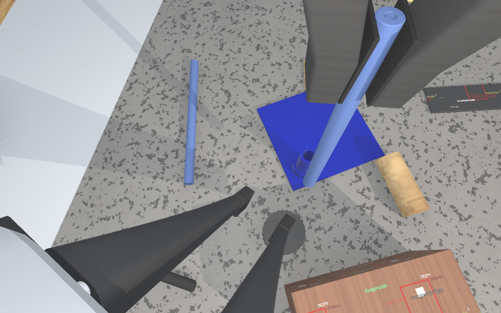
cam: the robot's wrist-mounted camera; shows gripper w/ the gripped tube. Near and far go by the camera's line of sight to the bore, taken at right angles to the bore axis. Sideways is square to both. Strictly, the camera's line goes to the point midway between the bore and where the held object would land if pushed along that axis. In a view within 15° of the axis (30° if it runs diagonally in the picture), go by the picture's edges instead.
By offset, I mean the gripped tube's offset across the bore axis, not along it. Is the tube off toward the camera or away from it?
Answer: toward

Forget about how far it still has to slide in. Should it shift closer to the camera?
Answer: No

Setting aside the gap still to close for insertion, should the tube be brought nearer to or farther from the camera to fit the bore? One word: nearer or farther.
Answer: farther

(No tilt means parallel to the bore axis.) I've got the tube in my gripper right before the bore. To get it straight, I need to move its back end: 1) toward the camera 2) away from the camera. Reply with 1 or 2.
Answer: 1

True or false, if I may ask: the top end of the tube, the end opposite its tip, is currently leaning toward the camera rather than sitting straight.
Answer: False
